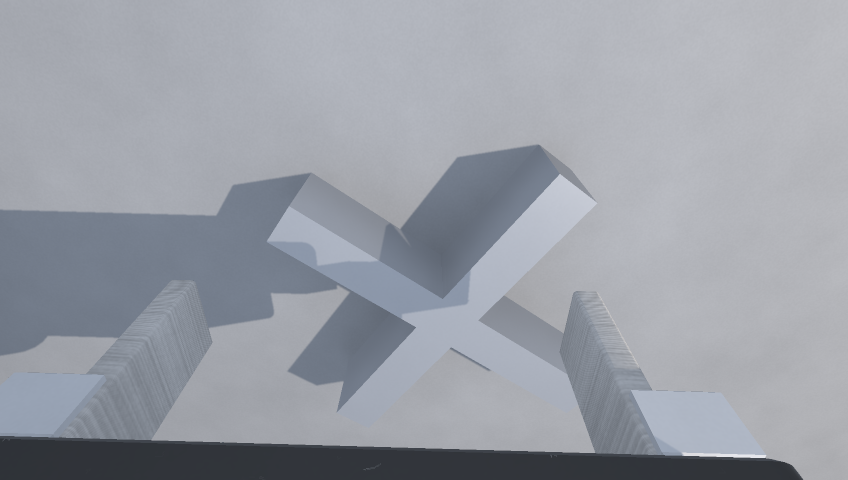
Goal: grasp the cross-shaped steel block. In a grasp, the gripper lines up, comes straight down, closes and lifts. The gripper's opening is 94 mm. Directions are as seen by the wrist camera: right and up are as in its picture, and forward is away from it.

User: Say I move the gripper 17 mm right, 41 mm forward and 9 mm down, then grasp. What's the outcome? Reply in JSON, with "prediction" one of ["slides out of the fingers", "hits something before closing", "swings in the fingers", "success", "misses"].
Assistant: {"prediction": "success"}

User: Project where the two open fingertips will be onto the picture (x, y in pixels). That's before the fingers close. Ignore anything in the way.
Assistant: (311, 317) and (575, 325)

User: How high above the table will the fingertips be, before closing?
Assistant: 24 mm

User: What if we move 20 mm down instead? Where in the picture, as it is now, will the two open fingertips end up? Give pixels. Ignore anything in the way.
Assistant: (207, 385) and (564, 395)

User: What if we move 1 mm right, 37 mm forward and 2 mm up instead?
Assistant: (264, 286) and (533, 294)
